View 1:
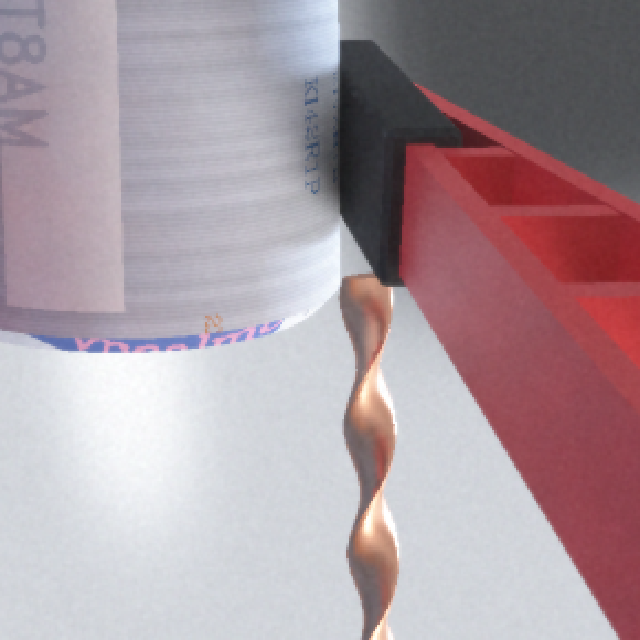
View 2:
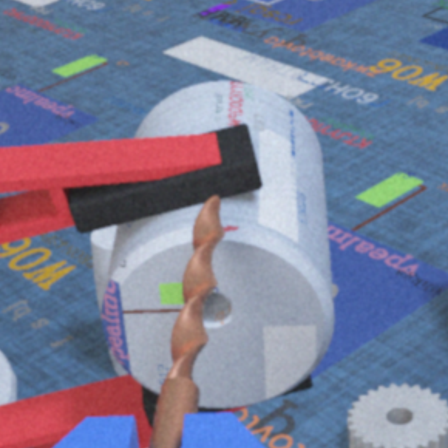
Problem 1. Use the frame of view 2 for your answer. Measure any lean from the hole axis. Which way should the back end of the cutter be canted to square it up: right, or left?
It should be canted right.
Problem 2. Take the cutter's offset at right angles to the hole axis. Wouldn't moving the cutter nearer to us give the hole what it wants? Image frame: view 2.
No
